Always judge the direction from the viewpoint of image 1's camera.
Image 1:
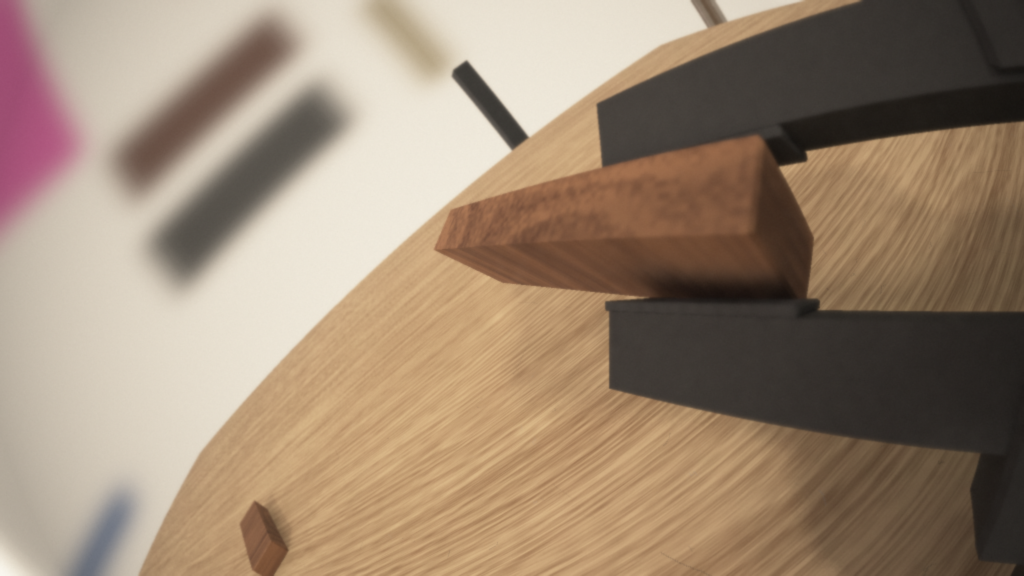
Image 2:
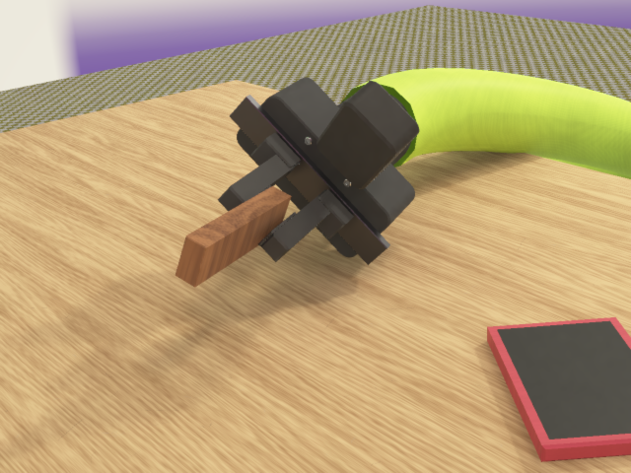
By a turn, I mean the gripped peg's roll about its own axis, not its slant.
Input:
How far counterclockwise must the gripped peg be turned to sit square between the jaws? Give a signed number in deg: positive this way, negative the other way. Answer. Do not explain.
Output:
23

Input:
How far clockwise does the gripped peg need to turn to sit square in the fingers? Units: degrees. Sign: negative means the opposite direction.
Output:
-23
